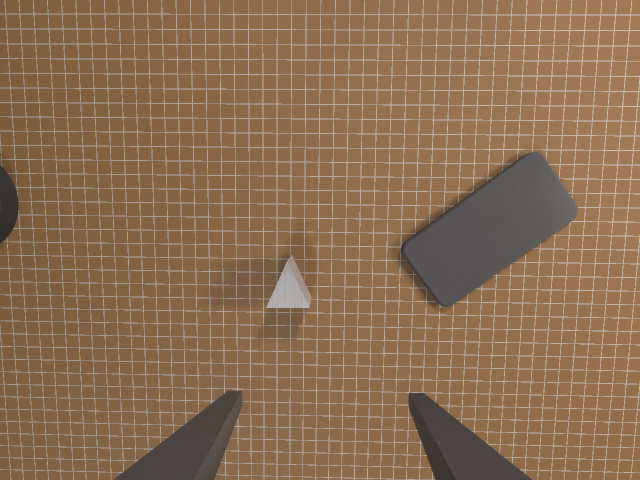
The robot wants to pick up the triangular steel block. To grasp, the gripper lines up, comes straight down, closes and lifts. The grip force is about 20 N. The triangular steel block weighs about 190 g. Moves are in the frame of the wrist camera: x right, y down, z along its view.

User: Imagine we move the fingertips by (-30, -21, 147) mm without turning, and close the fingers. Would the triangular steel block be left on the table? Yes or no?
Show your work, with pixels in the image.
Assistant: Open fingertips: (247, 287) and (324, 288)
Their height above the table: 29 mm
Way in: clear.
The fingers overlap it by 7 mm from their tips.
Width at the pads: 23 mm
Once gripped, the pads press on it about 25° from head-on.
Weight: about 190 g
Center of mass: (290, 287), 2 mm horizontally from the middle of where it's gripped
The pads can hold that.
Answer: No
